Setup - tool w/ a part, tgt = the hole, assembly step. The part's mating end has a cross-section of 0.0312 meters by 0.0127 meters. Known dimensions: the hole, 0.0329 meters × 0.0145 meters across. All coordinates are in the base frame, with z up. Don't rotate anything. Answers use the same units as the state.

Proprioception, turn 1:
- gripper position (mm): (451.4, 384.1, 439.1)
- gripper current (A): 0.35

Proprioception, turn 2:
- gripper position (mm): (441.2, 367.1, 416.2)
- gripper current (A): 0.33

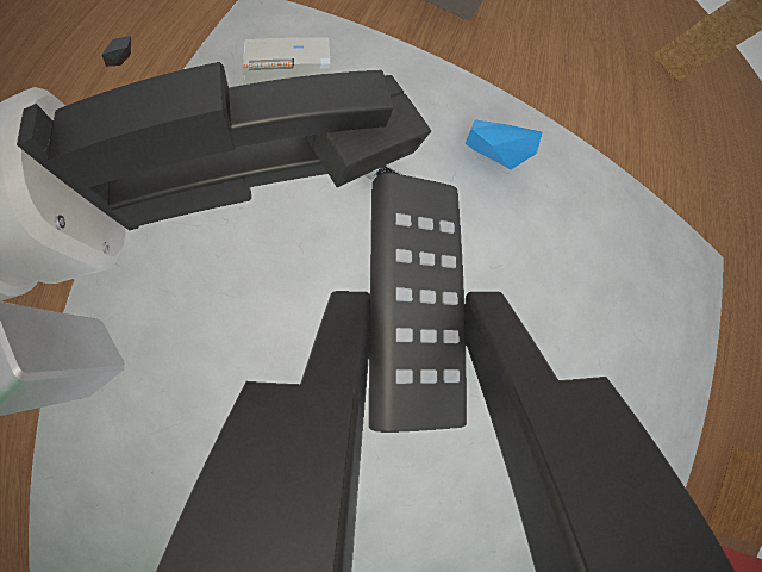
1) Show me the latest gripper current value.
0.33 A

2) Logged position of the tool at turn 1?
(451.4, 384.1, 439.1)
